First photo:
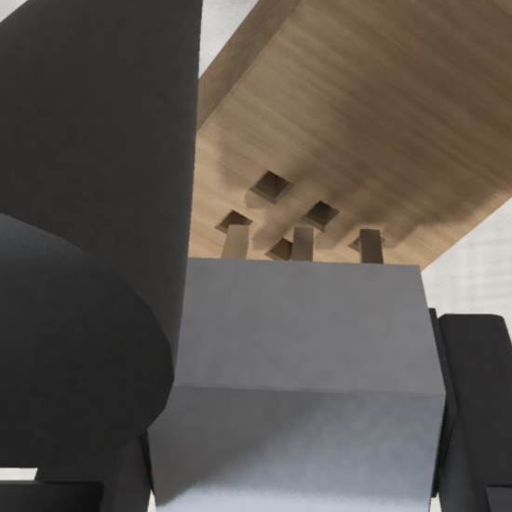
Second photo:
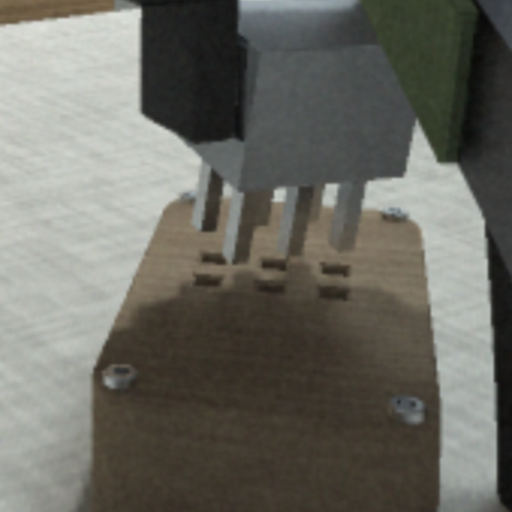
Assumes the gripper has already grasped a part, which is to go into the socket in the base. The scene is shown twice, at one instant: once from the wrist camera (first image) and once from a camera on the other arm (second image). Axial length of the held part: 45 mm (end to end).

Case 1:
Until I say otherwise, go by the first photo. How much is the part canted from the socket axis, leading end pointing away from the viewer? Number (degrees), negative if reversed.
10.6
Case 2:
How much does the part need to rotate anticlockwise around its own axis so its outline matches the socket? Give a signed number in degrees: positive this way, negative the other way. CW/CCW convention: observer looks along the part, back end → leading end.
-36.7
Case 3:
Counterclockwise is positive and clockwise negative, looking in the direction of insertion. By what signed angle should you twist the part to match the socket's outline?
-36.7°
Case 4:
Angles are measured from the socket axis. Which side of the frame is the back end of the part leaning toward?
Left
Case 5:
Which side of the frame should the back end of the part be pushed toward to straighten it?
Right
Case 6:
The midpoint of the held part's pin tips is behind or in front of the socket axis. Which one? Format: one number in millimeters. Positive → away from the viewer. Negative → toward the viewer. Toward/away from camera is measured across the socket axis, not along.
0.1
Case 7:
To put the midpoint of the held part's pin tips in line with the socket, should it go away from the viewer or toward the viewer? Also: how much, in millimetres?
0.1 mm toward
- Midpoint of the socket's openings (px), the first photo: [303, 234]
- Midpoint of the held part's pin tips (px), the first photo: [303, 262]
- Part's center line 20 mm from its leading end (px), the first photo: [299, 333]
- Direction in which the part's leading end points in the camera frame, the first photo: [0.05, -0.43, 0.90]
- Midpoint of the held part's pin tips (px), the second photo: [272, 237]
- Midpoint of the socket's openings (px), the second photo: [271, 275]
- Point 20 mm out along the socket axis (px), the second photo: [273, 175]
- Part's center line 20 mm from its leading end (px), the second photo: [288, 143]
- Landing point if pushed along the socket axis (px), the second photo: [271, 274]
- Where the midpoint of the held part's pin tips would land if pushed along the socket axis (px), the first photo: [303, 235]
